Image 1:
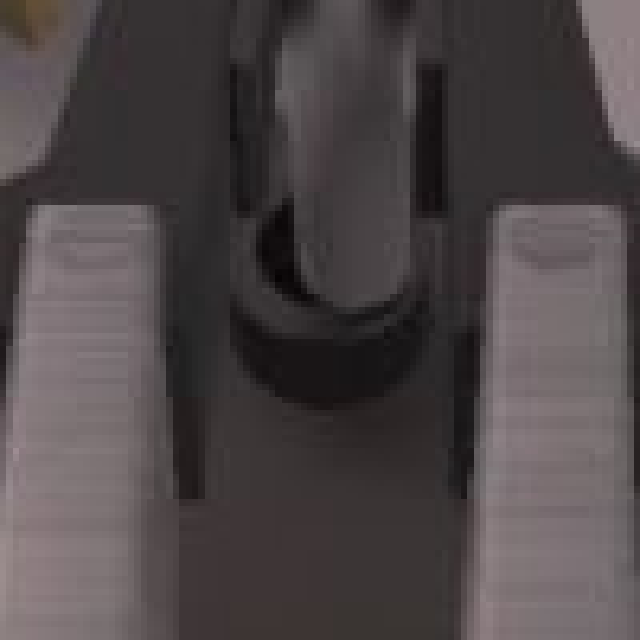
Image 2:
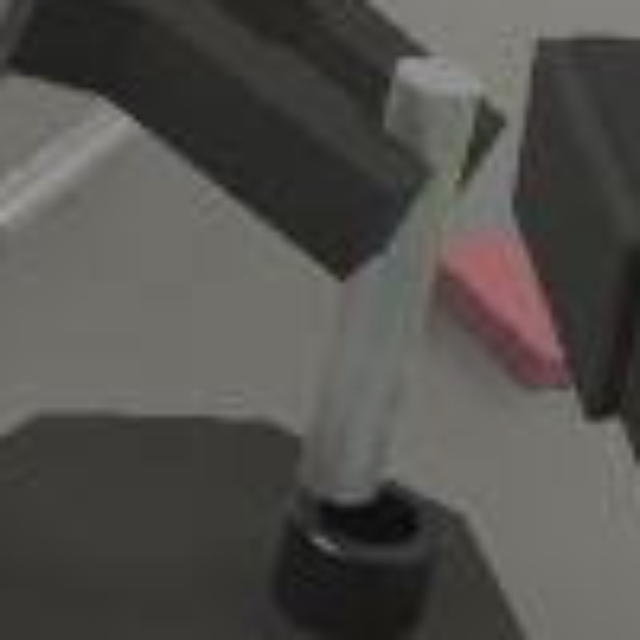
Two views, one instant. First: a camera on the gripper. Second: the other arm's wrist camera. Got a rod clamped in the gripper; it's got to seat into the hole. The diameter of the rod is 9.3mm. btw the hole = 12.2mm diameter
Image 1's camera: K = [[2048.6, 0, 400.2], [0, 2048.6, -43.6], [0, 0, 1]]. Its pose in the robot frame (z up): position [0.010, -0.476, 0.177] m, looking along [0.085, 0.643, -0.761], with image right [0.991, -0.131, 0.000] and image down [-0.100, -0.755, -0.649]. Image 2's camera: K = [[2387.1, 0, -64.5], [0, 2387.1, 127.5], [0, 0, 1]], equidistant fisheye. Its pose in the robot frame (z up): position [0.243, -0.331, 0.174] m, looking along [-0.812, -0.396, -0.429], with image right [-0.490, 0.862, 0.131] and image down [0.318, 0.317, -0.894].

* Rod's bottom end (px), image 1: (354, 260)
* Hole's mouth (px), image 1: (326, 247)
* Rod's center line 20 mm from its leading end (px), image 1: (349, 119)
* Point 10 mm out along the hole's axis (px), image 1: (323, 181)
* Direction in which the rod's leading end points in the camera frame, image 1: [0.00, 0.65, 0.76]
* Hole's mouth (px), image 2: (369, 514)
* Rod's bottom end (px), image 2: (338, 480)
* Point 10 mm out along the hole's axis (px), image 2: (389, 441)
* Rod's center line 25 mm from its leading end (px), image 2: (386, 290)
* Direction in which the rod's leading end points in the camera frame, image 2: [-0.13, 0.89, 0.43]
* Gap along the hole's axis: 4.0 mm
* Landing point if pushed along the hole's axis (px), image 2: (330, 509)
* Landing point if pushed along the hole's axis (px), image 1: (355, 285)
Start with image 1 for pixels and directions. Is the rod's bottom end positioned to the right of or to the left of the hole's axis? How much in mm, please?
2.3 mm right
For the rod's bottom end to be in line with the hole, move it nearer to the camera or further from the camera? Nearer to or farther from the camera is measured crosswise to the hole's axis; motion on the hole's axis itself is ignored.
Further
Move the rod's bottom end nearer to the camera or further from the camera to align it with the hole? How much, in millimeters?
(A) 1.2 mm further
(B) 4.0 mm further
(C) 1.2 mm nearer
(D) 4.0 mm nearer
B
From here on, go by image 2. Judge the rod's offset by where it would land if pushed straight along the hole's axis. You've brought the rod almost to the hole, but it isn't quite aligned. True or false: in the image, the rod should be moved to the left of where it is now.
False
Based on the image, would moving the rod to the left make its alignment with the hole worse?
Yes
